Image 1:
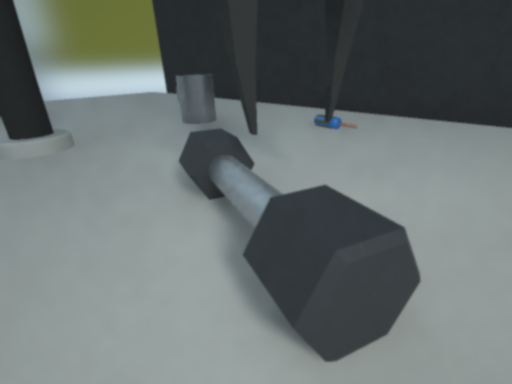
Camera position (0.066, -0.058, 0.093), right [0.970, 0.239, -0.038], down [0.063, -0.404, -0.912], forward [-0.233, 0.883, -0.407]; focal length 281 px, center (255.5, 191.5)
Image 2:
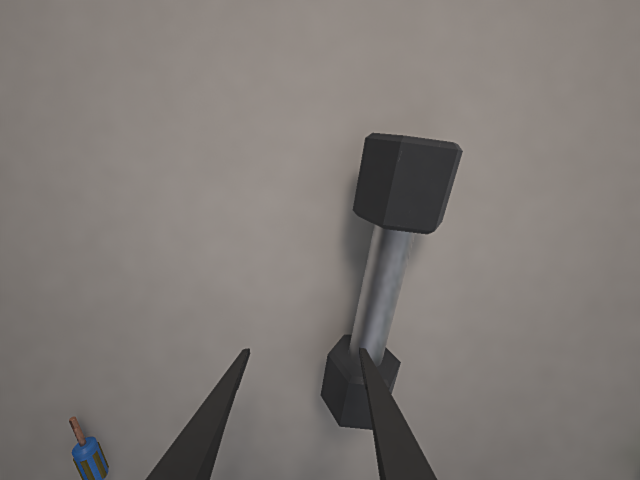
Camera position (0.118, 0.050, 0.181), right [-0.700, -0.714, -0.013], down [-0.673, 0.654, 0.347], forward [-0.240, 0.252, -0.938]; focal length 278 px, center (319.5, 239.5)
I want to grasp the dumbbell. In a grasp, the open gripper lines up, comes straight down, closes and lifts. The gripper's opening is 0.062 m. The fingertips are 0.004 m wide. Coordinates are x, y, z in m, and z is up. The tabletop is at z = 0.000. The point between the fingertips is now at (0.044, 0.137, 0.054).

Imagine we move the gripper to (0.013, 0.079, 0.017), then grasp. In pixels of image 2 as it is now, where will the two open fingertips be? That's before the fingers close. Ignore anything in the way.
(355, 290) and (448, 289)

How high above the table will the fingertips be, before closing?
0.017 m

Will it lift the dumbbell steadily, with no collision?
Yes

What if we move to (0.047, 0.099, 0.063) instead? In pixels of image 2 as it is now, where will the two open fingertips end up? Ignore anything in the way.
(290, 318) and (413, 317)

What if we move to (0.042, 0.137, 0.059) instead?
(250, 359) and (362, 358)

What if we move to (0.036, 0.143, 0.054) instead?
(253, 364) and (360, 363)

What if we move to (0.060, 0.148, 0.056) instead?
(214, 347) and (325, 347)

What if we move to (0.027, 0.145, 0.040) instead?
(267, 356) and (364, 356)

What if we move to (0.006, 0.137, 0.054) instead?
(297, 386) and (400, 386)

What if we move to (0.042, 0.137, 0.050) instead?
(253, 347) and (359, 346)
